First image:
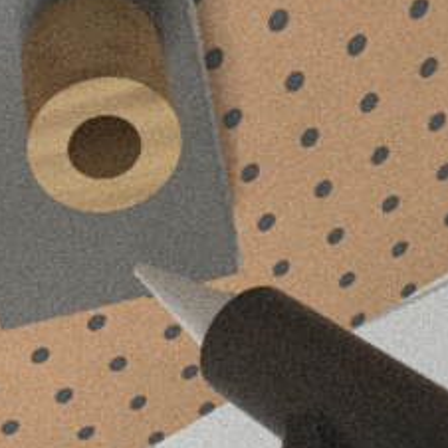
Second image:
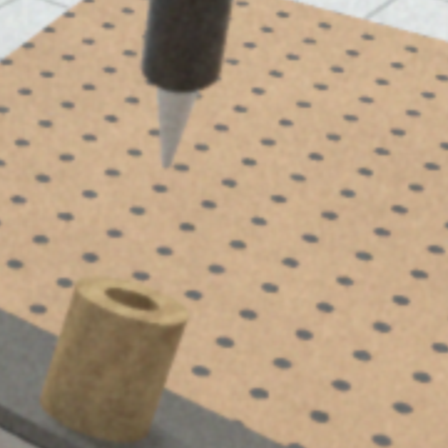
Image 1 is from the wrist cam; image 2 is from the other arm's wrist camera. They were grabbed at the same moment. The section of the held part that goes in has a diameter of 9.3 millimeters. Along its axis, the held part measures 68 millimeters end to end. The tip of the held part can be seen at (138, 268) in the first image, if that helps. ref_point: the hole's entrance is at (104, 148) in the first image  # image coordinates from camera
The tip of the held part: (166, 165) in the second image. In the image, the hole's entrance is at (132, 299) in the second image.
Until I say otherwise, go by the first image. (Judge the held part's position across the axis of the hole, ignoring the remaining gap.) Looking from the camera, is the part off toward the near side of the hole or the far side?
Far side
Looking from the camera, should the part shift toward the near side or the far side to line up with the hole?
Near side
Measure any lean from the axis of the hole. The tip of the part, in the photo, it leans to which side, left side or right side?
left
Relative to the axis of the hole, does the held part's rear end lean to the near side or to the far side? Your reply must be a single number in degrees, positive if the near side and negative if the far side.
8.0
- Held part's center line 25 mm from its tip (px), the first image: (250, 342)
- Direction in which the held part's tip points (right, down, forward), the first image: [-0.52, -0.49, 0.70]
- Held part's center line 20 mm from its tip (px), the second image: (177, 86)
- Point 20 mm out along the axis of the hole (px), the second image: (161, 209)
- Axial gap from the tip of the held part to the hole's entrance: 29 mm
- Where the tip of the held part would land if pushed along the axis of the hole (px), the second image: (122, 298)
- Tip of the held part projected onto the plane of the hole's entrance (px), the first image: (119, 151)
